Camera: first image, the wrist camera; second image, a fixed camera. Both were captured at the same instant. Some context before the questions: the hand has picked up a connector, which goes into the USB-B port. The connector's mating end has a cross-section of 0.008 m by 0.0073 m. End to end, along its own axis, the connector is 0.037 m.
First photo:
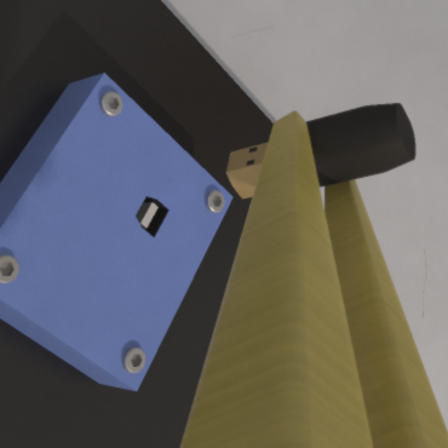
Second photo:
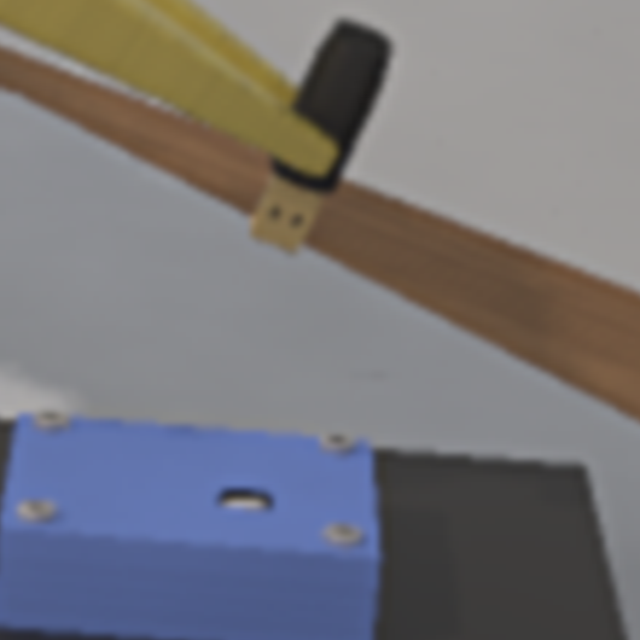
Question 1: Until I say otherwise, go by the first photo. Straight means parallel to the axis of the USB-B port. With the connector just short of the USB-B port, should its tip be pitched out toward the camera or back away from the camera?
Back away from the camera

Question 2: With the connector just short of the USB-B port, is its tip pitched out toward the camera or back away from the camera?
Out toward the camera

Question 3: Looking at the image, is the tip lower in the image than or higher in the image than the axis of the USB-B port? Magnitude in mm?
Higher, 8 mm

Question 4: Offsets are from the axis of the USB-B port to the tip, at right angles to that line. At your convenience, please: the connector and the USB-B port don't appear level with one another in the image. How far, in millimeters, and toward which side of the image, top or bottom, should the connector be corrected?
Toward the bottom, 8 mm

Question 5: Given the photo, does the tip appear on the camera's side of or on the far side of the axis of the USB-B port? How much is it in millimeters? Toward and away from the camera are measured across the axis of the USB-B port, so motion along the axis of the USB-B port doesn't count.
Camera's side, 8 mm

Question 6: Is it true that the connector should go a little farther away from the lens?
Yes

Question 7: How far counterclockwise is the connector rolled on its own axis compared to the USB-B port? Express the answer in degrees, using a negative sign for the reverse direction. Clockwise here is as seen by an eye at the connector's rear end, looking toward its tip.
0

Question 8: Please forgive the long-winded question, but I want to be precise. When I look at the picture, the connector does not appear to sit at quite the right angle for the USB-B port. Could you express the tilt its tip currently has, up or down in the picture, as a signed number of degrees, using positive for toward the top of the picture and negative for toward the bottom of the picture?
-7°

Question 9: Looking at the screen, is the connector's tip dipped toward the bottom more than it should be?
Yes

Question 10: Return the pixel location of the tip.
[236, 173]

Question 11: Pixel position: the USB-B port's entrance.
[151, 214]

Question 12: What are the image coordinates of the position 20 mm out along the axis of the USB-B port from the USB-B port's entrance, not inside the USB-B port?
[203, 211]

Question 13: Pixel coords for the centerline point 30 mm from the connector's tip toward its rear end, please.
[372, 139]

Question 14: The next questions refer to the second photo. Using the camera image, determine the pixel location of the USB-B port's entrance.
[246, 498]

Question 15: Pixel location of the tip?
[273, 236]

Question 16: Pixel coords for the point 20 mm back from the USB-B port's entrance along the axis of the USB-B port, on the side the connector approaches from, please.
[256, 378]

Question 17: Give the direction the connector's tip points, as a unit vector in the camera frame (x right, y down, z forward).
[-0.36, 0.83, 0.43]

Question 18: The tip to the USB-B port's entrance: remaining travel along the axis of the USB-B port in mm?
40 mm

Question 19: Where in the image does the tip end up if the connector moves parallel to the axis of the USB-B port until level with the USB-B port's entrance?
[252, 474]

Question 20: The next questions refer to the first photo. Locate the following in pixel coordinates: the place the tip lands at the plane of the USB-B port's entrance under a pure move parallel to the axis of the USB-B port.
[124, 186]
